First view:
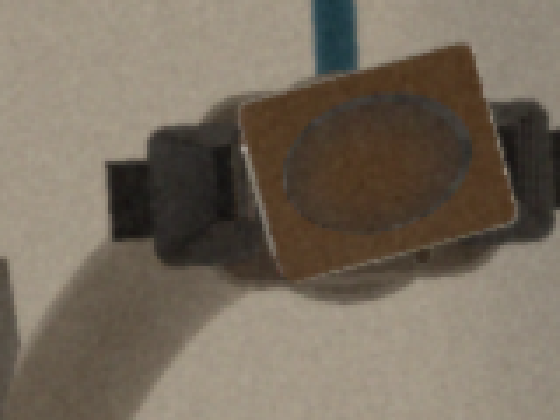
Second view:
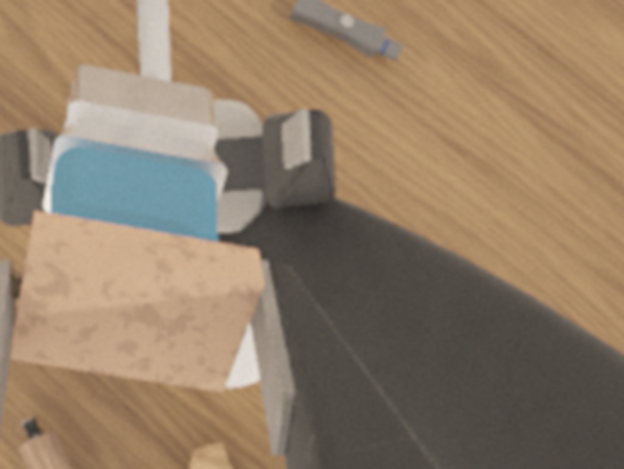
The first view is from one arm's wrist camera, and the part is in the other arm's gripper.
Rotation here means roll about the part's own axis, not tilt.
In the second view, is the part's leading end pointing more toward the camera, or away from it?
Away

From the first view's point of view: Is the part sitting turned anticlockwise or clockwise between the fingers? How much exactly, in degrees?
Anticlockwise, 11°

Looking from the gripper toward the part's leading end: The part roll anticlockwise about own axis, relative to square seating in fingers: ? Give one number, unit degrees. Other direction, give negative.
-11
